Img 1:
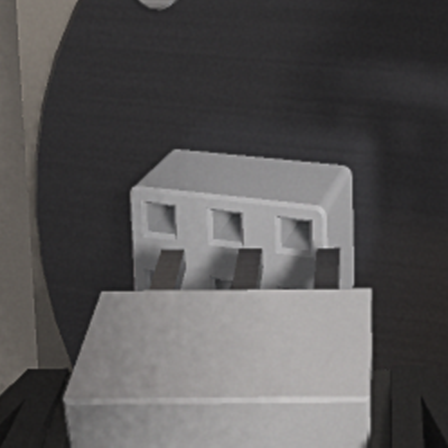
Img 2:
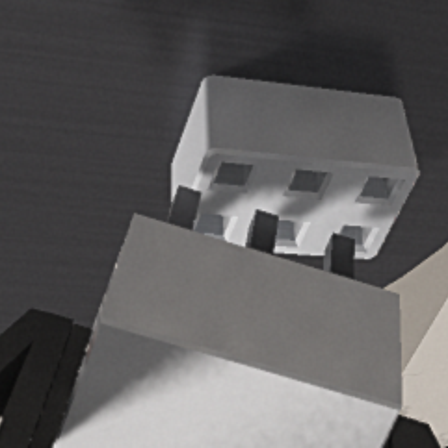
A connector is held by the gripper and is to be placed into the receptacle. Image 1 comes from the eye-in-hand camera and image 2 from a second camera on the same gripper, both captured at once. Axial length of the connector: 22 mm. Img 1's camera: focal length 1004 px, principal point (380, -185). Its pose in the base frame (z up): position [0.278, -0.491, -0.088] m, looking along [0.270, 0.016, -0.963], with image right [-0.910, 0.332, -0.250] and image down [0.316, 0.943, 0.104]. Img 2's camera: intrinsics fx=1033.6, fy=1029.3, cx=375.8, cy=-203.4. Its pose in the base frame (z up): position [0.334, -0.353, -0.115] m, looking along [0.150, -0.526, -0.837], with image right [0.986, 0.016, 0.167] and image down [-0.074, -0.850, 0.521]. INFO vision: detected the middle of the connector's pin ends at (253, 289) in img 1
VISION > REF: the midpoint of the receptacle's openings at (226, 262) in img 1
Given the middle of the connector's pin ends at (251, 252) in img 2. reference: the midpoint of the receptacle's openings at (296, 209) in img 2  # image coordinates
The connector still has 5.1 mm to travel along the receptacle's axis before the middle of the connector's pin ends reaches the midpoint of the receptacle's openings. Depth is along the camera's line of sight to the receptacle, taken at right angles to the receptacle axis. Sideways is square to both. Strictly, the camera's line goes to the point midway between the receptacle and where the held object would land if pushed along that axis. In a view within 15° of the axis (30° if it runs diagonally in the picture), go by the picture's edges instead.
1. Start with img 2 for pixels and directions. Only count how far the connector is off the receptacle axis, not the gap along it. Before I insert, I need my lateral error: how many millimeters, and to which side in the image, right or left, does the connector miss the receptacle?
5 mm, left
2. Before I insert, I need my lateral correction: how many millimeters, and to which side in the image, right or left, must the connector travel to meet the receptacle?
5 mm, right
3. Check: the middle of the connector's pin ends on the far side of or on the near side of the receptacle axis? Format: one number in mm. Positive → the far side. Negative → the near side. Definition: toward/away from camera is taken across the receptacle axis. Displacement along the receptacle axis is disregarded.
-1
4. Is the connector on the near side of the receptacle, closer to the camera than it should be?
Yes
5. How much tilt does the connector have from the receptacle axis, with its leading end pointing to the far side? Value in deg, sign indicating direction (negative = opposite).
+15
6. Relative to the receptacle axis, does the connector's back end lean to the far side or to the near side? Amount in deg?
near side, 15°
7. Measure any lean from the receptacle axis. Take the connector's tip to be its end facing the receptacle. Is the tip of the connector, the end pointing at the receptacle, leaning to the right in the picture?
Yes
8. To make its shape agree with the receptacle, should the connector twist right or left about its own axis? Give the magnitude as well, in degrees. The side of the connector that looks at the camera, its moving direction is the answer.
left, 2°
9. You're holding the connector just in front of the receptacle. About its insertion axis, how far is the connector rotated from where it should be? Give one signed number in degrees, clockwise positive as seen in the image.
+2°
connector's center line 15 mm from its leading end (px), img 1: (232, 413)
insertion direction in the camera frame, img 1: [0.25, -0.10, 0.96]
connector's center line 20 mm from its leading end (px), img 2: (222, 426)
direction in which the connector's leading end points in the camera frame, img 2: [0.00, -0.29, 0.96]
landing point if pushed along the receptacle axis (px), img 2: (247, 209)
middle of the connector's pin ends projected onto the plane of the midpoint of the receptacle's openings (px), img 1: (270, 263)
